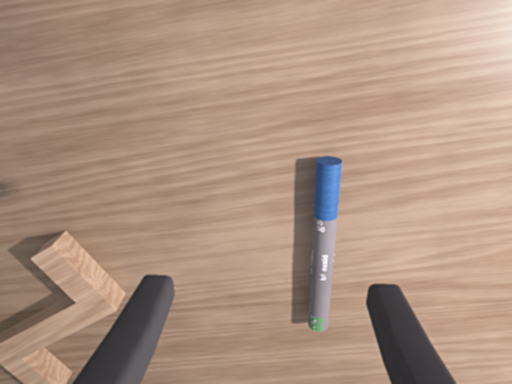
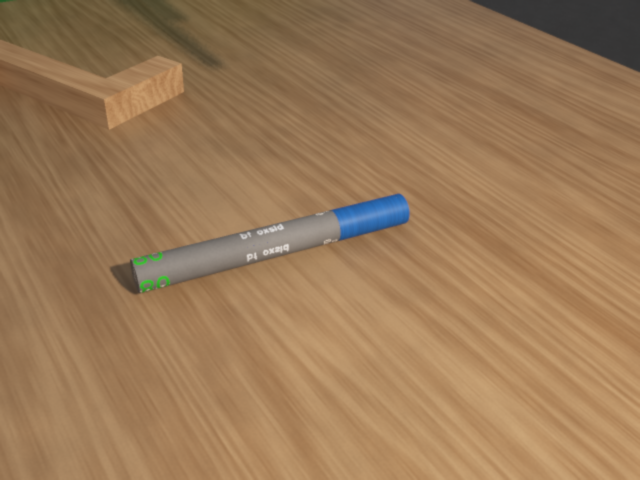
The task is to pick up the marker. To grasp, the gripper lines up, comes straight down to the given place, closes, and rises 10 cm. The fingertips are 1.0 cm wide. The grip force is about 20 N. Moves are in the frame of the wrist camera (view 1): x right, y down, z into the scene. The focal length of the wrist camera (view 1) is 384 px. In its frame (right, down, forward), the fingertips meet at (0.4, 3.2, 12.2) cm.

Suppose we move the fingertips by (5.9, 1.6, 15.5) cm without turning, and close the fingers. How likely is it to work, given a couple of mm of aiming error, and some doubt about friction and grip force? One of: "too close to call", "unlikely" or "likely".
too close to call

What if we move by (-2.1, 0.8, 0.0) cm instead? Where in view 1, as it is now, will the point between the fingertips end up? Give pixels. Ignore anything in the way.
(203, 318)

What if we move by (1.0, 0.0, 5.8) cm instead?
(286, 259)

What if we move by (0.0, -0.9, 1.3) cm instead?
(268, 255)

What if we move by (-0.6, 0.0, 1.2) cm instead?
(250, 282)

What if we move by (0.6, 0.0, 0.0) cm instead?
(288, 291)

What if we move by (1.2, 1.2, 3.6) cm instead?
(294, 298)

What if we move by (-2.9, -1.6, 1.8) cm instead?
(187, 235)

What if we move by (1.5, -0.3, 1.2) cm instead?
(310, 274)
